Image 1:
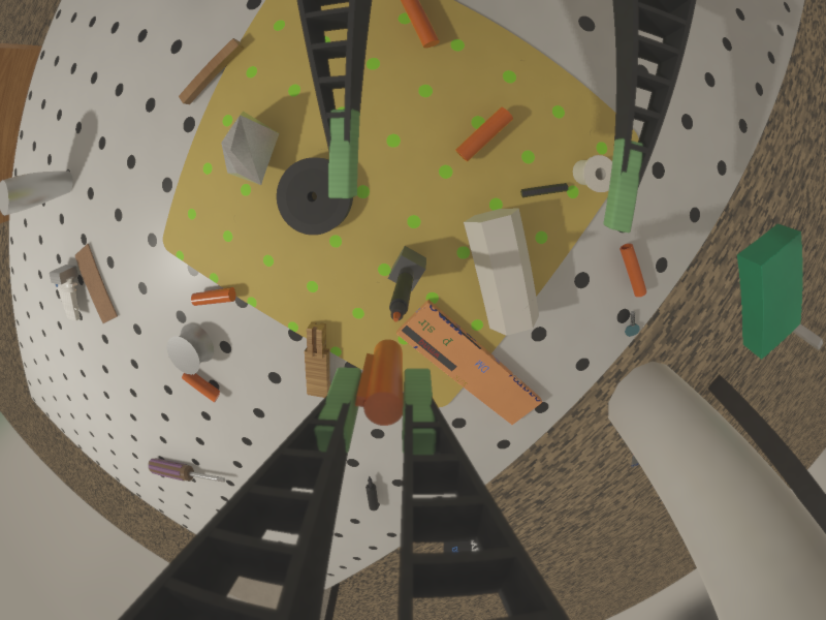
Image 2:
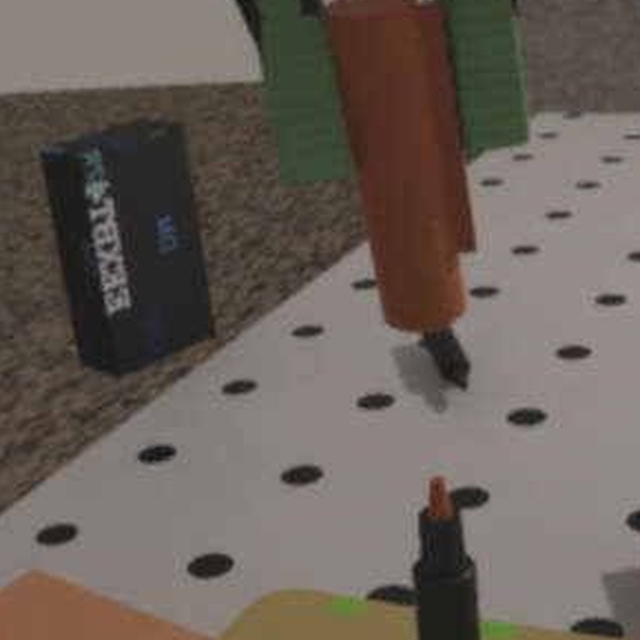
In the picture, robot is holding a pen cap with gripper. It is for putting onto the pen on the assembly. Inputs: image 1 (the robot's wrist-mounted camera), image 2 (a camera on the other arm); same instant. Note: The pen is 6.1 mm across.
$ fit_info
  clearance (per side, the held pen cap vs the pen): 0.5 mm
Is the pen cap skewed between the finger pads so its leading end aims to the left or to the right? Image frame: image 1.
Left

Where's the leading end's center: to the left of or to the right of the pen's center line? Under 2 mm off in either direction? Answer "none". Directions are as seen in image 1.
none

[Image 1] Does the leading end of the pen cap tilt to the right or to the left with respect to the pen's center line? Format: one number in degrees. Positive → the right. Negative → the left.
-3

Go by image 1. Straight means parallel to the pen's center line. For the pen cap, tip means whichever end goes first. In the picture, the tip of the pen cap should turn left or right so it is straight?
right

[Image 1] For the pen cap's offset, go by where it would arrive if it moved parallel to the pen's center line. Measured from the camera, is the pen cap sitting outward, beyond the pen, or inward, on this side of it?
Outward

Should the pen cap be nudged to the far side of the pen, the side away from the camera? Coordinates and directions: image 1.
No

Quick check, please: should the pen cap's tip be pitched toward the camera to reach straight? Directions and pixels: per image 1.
Yes

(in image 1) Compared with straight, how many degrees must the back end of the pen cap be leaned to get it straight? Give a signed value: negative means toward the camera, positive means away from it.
+9°
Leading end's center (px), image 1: [388, 352]
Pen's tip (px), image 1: [395, 320]
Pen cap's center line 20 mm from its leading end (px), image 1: [386, 376]
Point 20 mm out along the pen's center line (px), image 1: [390, 343]
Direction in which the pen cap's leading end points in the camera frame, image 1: [-0.04, -0.26, 0.97]
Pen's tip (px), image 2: [437, 479]
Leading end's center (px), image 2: [425, 311]
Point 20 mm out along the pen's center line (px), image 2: [424, 331]
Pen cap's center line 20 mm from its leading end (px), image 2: [398, 160]
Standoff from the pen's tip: 21.4 mm
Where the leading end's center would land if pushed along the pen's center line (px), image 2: [438, 468]
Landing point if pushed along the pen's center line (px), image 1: [394, 326]
